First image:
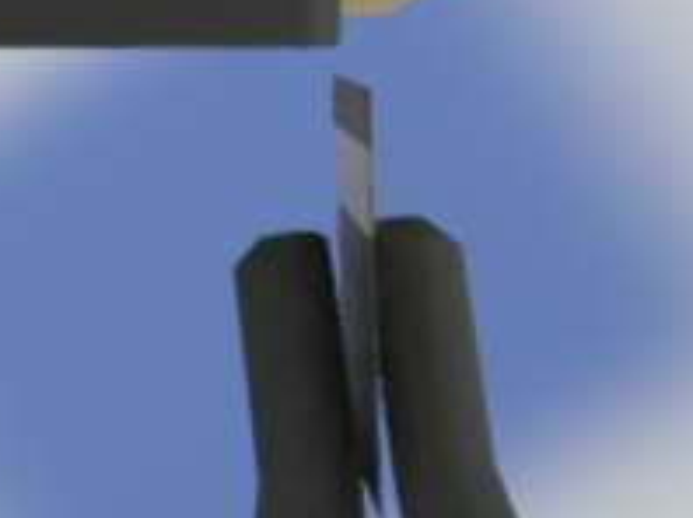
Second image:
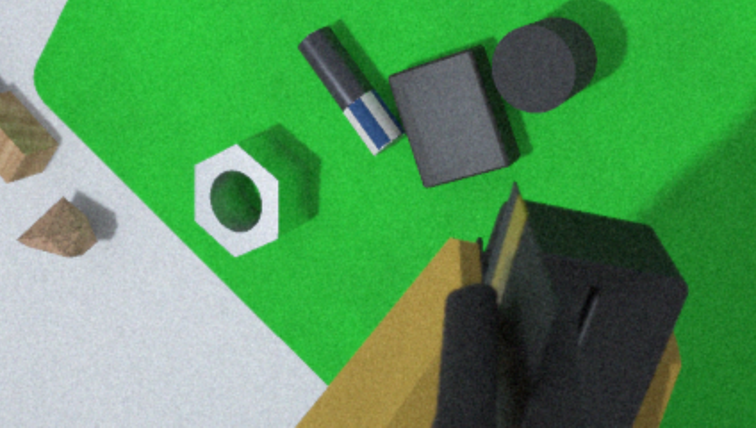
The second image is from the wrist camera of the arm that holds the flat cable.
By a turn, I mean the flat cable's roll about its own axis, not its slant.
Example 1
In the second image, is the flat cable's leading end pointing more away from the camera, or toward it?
Away

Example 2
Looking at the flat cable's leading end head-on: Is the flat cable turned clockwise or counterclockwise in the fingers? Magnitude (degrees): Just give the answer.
Counterclockwise, 15 deg

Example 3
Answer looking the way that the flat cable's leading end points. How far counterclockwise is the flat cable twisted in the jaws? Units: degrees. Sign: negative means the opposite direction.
-15
